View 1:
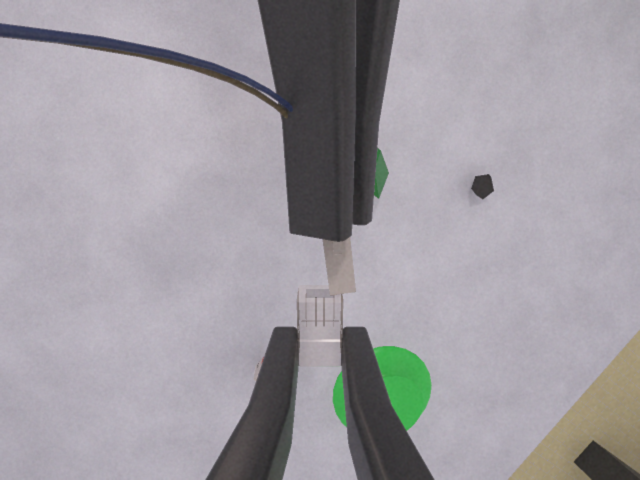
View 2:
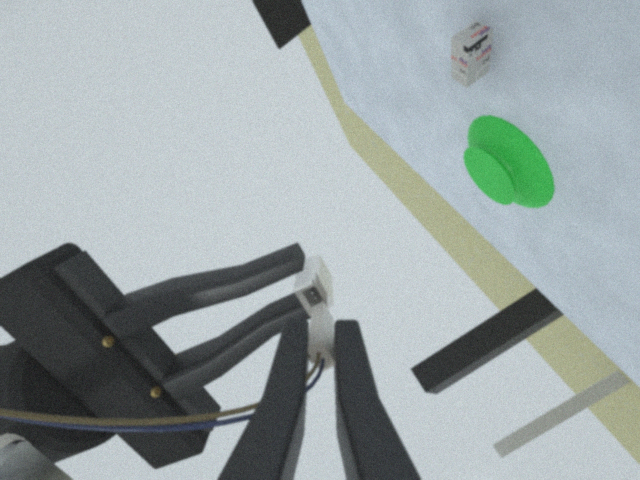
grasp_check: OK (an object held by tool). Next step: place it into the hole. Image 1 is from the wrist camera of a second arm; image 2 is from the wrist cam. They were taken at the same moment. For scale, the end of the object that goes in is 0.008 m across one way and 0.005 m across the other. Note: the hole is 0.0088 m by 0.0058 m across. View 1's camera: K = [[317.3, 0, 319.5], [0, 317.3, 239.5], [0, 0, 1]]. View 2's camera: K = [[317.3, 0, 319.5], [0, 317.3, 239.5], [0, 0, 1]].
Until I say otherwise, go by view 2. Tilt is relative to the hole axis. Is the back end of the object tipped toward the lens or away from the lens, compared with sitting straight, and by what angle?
Toward the lens, 8°
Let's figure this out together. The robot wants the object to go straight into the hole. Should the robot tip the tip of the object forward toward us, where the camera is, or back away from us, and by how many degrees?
Forward toward us, 8 degrees.
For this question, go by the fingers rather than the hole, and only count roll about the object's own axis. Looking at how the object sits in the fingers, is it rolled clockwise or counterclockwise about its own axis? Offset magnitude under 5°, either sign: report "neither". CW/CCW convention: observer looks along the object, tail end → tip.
counterclockwise
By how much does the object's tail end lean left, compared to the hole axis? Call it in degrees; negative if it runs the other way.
1
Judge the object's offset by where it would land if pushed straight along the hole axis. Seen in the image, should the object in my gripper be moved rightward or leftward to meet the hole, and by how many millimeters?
Leftward, 3.6 mm
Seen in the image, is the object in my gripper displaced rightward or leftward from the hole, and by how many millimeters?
Rightward, 3.6 mm
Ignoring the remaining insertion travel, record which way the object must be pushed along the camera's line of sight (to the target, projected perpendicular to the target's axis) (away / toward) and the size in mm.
Toward, 5.9 mm
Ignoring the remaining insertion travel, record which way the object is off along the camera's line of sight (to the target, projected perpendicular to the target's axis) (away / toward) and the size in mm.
Away, 5.9 mm
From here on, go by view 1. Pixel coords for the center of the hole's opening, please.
(319, 293)
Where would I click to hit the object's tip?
(342, 290)
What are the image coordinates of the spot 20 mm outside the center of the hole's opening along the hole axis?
(319, 231)
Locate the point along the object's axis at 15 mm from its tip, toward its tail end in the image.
(336, 244)
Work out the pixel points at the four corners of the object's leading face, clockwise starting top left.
(329, 289), (354, 285), (356, 292), (329, 296)
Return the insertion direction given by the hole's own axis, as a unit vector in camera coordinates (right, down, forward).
[0.00, 0.94, 0.33]
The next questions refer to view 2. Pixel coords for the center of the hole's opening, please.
(313, 297)
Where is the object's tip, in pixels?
(322, 312)
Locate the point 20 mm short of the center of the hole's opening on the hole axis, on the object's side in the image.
(311, 330)
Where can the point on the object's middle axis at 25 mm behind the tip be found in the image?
(321, 348)
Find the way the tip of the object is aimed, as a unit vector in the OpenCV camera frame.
[0.02, -0.24, 0.97]
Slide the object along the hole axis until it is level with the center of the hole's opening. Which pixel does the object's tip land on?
(322, 310)
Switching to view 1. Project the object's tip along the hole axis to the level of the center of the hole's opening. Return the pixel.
(342, 292)
